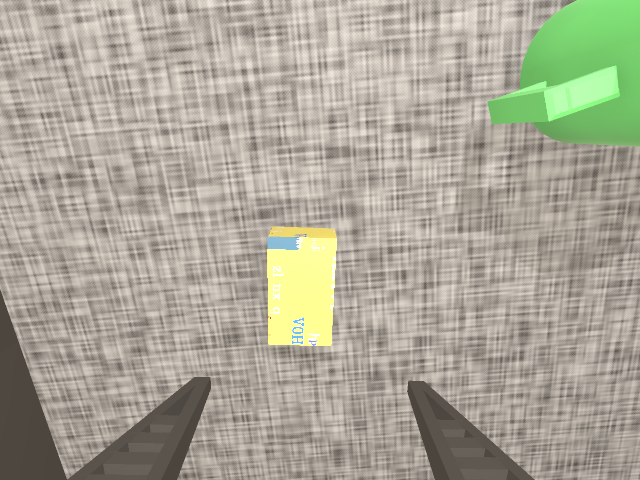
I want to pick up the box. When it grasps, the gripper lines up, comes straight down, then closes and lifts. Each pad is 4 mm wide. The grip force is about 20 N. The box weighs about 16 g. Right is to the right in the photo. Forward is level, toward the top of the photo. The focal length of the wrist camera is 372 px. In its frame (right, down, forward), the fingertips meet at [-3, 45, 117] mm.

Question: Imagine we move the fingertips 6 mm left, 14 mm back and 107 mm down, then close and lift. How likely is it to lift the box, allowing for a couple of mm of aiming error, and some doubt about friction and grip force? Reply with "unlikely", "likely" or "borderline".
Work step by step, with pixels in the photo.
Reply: Open fingertips: [251, 287] and [354, 290]
Their height above the table: 19 mm
Way in: clear.
The fingers overlap it by 4 mm from their tips.
Width at the pads: 38 mm
Once gripped, the pads press on it head-on.
Weight: about 16 g
Center of mass: [301, 285], 1 mm horizontally from the middle of where it's gripped
The pads can hold that.
Answer: likely

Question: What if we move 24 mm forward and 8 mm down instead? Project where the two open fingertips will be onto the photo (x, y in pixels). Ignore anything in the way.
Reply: [211, 300] and [406, 304]

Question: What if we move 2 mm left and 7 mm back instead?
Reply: [205, 402] and [398, 405]

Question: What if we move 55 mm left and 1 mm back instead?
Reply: [34, 385] and [234, 388]

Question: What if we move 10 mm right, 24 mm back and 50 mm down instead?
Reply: [267, 357] and [401, 359]

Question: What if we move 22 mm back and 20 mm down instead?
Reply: [230, 397] and [391, 400]

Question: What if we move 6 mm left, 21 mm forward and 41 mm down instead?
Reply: [219, 273] and [372, 277]

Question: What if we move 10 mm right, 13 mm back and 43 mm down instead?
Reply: [263, 344] and [405, 347]
